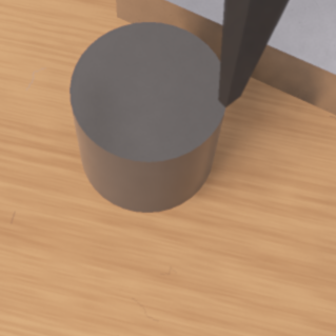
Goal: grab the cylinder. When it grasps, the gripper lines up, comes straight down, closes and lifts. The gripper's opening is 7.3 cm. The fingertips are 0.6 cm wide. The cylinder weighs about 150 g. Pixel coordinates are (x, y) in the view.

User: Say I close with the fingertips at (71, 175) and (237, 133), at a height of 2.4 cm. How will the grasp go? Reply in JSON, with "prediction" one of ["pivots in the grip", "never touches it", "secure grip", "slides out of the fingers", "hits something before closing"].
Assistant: {"prediction": "secure grip"}
